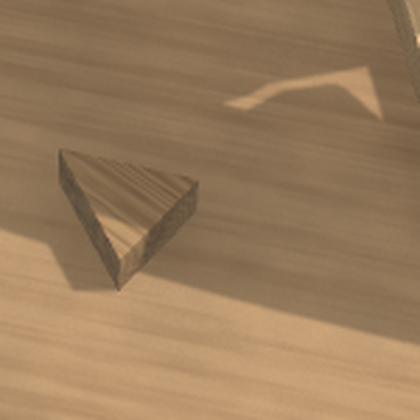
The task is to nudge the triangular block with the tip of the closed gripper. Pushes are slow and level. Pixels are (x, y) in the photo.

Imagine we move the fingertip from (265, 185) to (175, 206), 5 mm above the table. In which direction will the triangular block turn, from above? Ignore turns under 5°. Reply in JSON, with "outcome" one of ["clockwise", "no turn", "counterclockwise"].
{"outcome": "no turn"}
